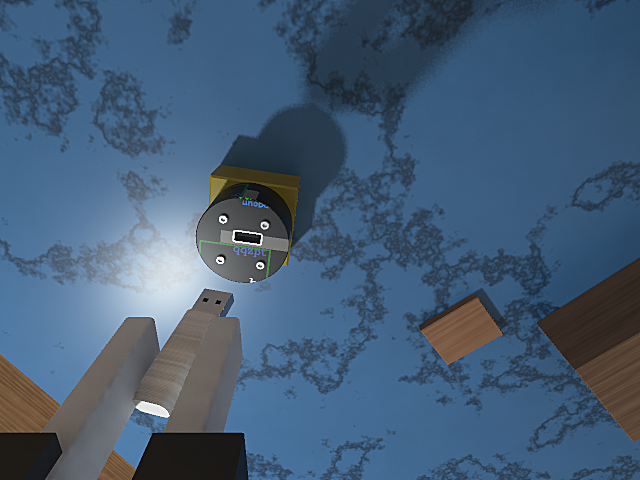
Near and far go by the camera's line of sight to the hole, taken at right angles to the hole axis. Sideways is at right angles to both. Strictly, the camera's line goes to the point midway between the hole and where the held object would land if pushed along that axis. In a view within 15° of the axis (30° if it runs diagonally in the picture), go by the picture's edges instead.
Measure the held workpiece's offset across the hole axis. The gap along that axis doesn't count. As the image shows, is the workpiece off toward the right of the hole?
No
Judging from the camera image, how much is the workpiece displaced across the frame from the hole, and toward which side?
1.7 mm toward the left
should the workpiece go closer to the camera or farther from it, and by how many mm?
closer to the camera, 9.6 mm
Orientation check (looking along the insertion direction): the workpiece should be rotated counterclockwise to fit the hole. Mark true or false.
False
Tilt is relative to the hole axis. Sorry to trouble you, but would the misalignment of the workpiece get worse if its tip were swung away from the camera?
No
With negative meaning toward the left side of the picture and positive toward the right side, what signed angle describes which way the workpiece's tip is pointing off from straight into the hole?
+7°
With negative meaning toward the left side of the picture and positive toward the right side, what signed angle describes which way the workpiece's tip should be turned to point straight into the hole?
-7°
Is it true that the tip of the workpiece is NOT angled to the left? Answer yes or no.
yes
